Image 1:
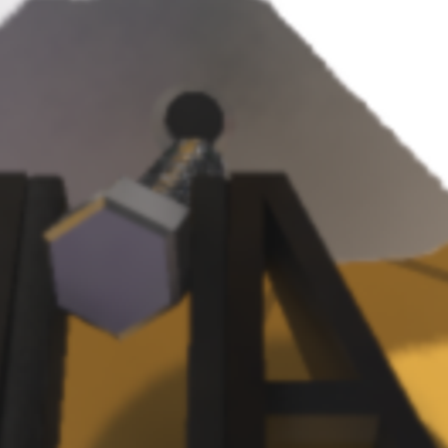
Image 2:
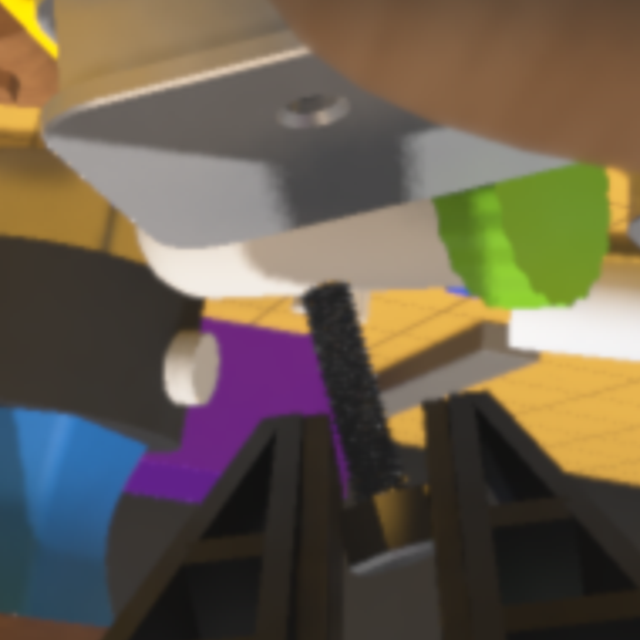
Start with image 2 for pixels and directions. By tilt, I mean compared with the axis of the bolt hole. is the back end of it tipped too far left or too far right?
right

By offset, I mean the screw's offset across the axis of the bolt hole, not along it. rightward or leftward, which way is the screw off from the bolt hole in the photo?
leftward

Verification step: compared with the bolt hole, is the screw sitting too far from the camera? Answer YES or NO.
YES
